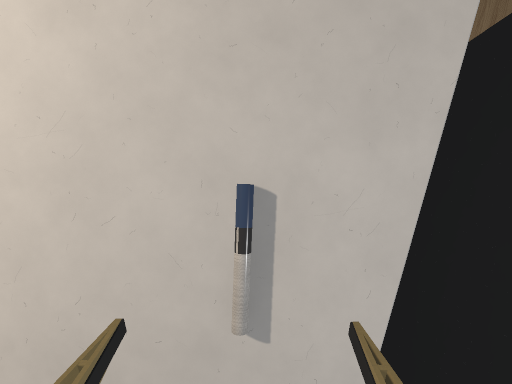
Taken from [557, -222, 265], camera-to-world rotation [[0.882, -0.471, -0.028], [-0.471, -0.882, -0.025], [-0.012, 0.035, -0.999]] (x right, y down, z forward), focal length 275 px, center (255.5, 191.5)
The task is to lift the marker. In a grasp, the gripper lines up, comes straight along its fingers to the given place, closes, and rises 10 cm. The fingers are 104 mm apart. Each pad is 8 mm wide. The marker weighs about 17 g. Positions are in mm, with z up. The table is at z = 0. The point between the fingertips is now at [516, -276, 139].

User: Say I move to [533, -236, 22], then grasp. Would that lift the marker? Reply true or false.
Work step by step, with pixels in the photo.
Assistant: Open fingertips: [184, 208] and [301, 209]
Their height above the table: 22 mm
Way in: clear.
Between the pads: nothing. They close 5 mm short of it.
Answer: false
